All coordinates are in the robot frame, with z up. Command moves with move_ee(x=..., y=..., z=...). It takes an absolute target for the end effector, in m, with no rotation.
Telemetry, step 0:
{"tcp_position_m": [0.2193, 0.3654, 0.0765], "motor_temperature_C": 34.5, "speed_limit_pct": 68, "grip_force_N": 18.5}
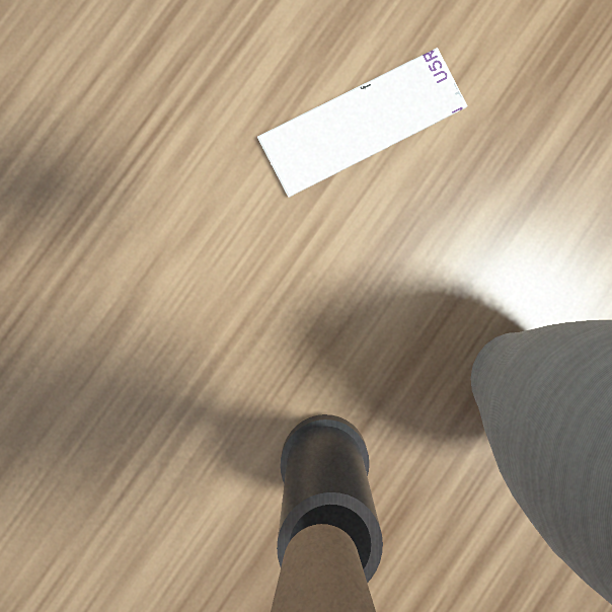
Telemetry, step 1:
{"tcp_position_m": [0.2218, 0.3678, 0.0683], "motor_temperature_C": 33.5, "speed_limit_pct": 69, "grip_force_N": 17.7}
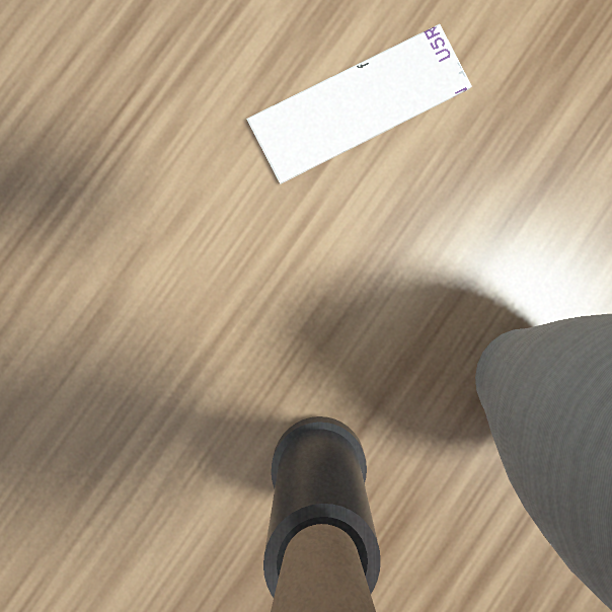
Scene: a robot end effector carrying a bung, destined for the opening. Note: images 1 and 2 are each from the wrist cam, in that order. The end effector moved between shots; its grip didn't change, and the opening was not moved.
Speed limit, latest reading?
69%
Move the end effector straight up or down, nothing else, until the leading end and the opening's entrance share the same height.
move_ee(x=0.2218, y=0.3678, z=0.0622)
